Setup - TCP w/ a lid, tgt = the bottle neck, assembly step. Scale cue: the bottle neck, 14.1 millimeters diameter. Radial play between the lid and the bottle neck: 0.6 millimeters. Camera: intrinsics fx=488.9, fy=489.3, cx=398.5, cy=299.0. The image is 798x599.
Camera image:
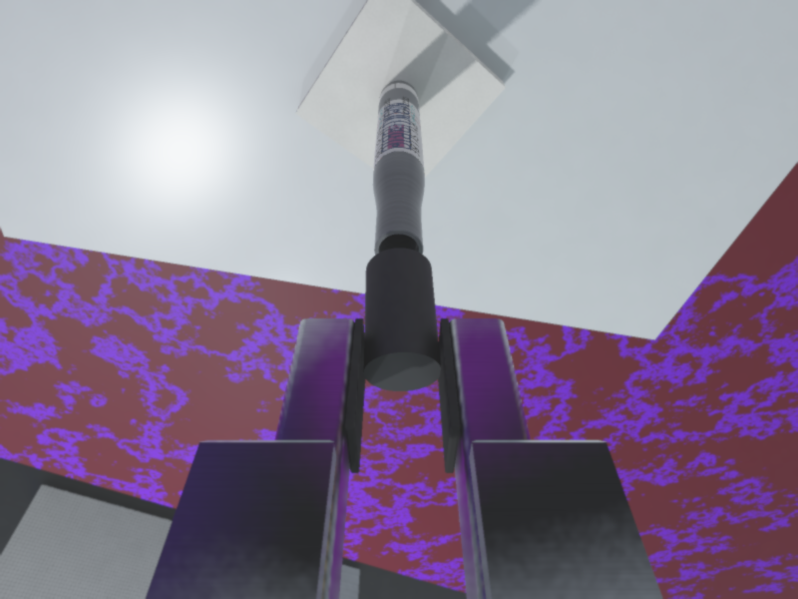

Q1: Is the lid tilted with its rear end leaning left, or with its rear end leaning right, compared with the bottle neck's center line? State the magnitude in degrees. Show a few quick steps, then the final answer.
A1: Leading end at (398, 270)
30 mm back along its center line: (402, 366)
If it were straight, that would be at (398, 352)
The difference has a component of 3.5 px right
At about 4.35 px/mm, that's 3.5 / 4.35 = 0.8 mm
Its rear end leans asin(0.8 / 30) = 2° that way, so its leading end points left
=> 2° right
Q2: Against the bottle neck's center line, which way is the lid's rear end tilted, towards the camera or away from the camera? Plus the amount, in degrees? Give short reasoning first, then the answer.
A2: Leading end at (398, 270)
30 mm back along its center line: (402, 366)
If it were straight, that would be at (398, 352)
The difference has a component of 15.4 px away from the camera
At about 2.92 px/mm, that's 15.4 / 2.92 = 5.3 mm
Its rear end leans asin(5.3 / 30) = 10° that way, so its leading end points towards the camera
=> 10° away
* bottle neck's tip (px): (398, 250)
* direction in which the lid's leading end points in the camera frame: [-0.03, -0.78, 0.62]
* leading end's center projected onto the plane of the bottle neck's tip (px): (398, 250)
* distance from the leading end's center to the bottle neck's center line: 0.1 mm
